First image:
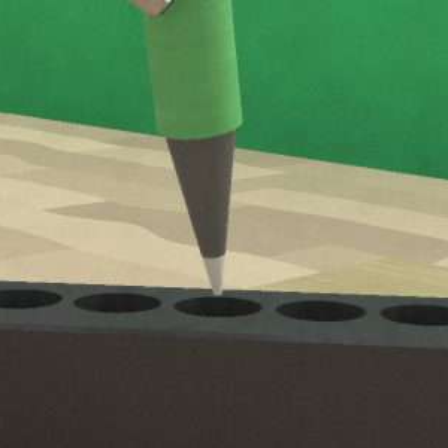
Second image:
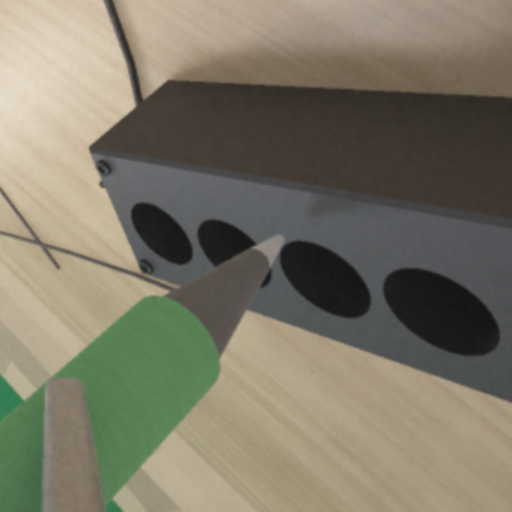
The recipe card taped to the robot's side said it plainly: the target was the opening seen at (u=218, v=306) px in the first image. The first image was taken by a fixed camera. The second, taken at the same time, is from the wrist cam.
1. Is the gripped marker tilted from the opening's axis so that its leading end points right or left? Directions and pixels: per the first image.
Right
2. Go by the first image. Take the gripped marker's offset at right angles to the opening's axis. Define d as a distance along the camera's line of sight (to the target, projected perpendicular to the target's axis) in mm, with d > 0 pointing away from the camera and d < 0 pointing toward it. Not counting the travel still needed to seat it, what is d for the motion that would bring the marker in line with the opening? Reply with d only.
17.2
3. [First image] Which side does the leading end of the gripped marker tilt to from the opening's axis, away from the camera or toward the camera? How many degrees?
Away, 11 deg
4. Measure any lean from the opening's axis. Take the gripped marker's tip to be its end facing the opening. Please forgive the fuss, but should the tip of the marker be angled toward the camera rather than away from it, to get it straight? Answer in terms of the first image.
Yes
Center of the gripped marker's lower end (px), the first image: (217, 293)
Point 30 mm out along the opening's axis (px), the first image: (220, 184)
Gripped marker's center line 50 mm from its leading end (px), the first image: (195, 84)
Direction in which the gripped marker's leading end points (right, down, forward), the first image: [0.13, 0.87, 0.47]
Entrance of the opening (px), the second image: (323, 279)
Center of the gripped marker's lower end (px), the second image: (280, 238)
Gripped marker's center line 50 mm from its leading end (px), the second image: (144, 371)
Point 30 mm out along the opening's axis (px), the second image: (253, 373)
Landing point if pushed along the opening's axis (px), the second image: (296, 218)
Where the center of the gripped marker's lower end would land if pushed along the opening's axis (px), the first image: (217, 323)
